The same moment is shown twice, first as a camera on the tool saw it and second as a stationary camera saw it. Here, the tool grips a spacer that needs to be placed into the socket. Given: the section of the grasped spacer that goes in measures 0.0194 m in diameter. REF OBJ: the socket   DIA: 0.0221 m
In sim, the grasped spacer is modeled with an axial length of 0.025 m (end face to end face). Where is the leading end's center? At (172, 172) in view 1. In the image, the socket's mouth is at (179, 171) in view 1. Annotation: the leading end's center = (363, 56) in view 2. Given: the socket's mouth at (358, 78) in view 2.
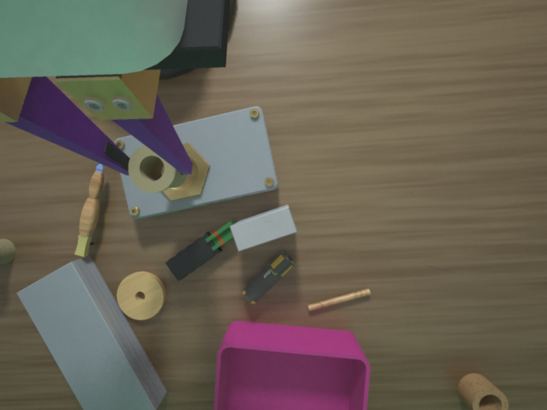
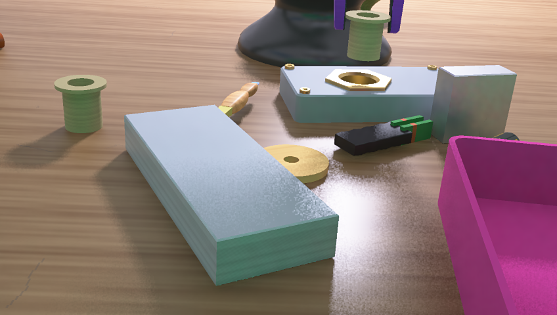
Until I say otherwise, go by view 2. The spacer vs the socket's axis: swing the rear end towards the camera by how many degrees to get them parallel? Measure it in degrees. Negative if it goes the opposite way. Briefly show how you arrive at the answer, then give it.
If it were straight, the spacer would be seen about 75° from end-on
It's seen about 75° from end-on
Its rear end leans 75 - 75 = 0°
Final answer: 0
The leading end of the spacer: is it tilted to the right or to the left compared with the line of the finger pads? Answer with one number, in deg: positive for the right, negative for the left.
0
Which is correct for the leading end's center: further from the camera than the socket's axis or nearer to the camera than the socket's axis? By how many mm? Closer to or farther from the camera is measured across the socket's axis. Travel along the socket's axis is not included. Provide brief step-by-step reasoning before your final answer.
View 2: leading end at (363, 56), socket at (358, 78)
View 1: leading end at (172, 172), socket at (179, 171)
Let g be the gap along the axis, d the offset away from view 2's camera, and s the offset to the right in view 2
s ≈ 1.1 mm
In view 2 it looks 12.9 mm out along the axis: 0.96 g + 0.29 d = 12.9
In view 1 it looks 1.6 mm across the axis (down is positive): -0.99 d - 0.12 s = 1.6
Solving: g = 14.0 mm, d = -1.7 mm
Final answer: 1.7 mm nearer
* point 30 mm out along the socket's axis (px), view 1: (158, 166)
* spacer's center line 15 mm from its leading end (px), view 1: (160, 170)
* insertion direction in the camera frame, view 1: [0.04, -0.03, 1.00]
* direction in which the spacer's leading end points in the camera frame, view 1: [0.04, -0.03, 1.00]
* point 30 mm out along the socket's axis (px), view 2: (364, 29)
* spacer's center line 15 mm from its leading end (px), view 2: (366, 31)
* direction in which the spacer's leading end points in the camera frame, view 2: [-0.05, 0.91, 0.42]
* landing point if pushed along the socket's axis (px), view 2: (360, 79)
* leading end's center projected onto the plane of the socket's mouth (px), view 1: (181, 174)
